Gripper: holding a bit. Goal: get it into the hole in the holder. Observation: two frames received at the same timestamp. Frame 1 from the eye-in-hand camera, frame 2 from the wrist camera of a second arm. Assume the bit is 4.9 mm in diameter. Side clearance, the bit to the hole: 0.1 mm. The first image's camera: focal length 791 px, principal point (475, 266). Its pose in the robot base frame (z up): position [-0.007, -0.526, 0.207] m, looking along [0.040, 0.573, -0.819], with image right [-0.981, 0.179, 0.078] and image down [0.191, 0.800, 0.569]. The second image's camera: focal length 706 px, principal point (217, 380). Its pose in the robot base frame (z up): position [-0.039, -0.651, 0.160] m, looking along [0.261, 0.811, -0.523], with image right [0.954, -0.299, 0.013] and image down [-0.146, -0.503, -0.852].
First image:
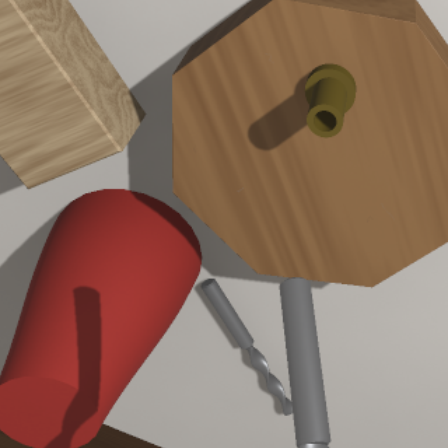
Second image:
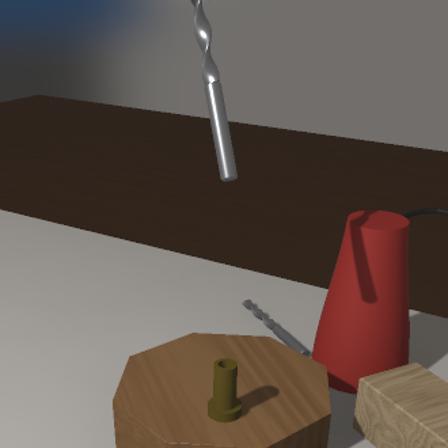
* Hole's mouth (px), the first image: (325, 121)
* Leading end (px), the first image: (294, 283)
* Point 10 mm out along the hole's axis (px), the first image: (321, 140)
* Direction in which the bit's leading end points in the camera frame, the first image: [-0.21, -0.85, 0.48]
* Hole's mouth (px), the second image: (225, 364)
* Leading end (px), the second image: (229, 179)
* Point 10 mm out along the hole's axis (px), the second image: (226, 337)
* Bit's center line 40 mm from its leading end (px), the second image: (204, 37)
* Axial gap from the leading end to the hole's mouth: 61.8 mm
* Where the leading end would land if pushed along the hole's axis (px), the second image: (225, 364)
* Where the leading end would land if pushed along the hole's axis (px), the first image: (325, 121)
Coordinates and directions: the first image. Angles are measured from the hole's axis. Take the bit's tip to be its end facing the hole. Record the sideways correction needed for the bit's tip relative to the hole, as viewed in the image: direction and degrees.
Right, 15°
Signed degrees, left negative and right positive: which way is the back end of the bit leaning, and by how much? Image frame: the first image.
+15°
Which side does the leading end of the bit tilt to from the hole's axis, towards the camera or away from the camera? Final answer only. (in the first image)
Towards
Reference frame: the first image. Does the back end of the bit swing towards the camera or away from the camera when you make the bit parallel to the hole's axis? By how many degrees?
Towards, 23°
